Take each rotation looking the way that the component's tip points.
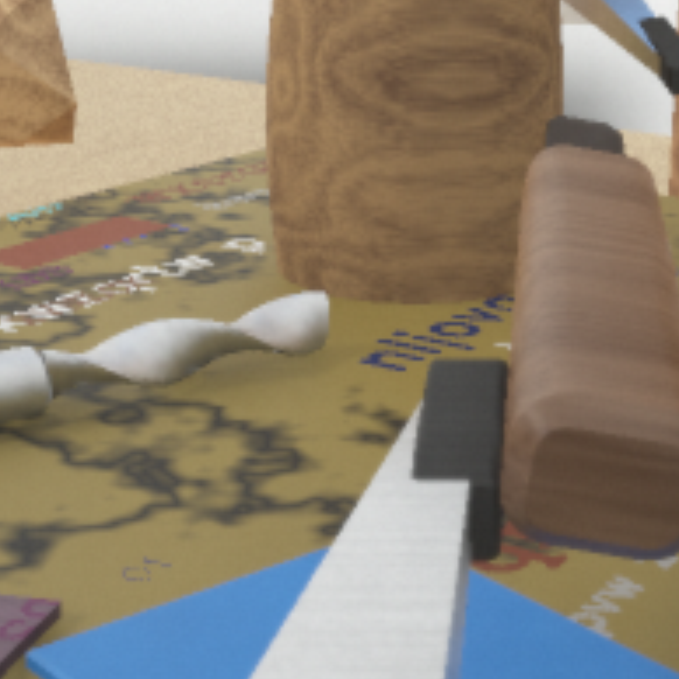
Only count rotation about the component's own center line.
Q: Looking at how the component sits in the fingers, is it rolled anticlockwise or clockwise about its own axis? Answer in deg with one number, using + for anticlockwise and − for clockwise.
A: -10
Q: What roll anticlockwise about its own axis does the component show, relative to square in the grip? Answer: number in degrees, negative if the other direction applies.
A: -10
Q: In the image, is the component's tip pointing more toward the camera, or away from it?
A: Away
